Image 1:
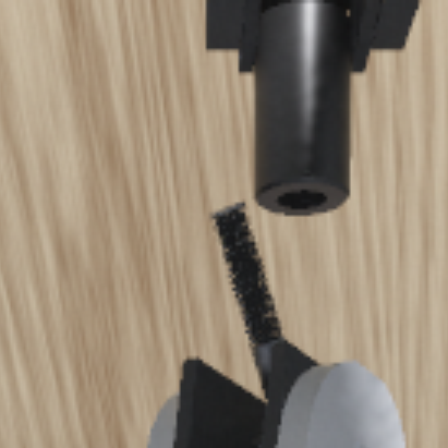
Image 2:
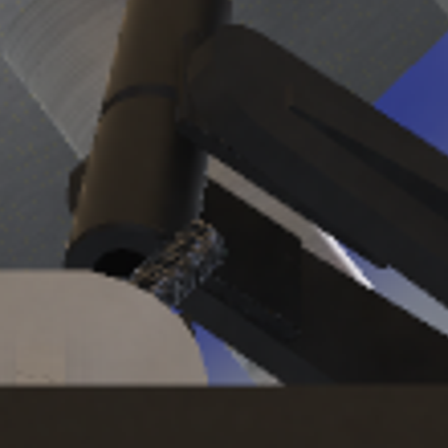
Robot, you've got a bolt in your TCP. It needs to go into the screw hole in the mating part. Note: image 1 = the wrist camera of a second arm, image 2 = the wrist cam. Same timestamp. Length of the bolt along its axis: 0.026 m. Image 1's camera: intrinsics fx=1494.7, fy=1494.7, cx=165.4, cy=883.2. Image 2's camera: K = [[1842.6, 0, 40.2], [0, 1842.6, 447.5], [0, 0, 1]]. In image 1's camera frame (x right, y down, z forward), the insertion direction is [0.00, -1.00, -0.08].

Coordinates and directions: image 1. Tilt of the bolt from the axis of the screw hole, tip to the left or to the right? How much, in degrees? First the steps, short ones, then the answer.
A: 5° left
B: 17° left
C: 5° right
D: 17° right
Tip at x=227, y=207
10 mm back along its center line: x=256, y=306
If it were straight, that would be at x=227, y=309
The difference has a component of 29.2 px to the right
At about 9.69 px/mm, that's 29.2 / 9.69 = 3.0 mm
Its back end leans asin(3.0 / 10) = 17° that way, so its tip points to the left
So: B
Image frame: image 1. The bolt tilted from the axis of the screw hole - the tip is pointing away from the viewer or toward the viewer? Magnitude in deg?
24° toward
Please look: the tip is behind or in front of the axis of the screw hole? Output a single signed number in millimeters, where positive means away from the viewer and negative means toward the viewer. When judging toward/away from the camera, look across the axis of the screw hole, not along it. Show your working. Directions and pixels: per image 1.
Image 1: tip at x=227, y=207, screw hole at x=302, y=199
Image 2: tip at x=205, y=242, screw hole at x=125, y=275
Let g be the gap along the axis, d the offset away from image 1's camera, and s the offset to the right in image 1
s ≈ -7.6 mm
In image 1 it looks 0.5 mm out along the axis: 0.94 g + 0.34 d + 0.01 s = 0.5
In image 2 it looks 5.4 mm across the axis (right is positive): -0.9 d - 0.44 s = 5.4
Solving: g = 1.4 mm, d = -2.3 mm
So: -2.3
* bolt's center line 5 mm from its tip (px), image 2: x=165, y=278
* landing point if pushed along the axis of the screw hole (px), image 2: x=207, y=231
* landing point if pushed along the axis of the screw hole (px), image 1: x=227, y=193
